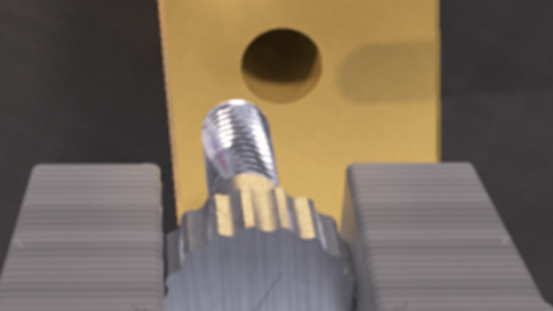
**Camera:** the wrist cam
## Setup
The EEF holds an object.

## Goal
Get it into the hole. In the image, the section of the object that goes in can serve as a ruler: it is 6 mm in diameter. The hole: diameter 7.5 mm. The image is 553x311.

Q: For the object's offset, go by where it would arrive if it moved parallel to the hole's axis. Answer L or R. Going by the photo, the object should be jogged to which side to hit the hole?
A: R
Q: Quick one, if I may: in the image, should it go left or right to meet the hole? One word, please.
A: right
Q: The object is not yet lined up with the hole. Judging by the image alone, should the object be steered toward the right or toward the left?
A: Toward the right
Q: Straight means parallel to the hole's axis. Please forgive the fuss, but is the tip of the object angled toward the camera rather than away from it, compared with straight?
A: Yes
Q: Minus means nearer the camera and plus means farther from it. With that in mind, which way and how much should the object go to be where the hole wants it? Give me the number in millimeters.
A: -2 mm
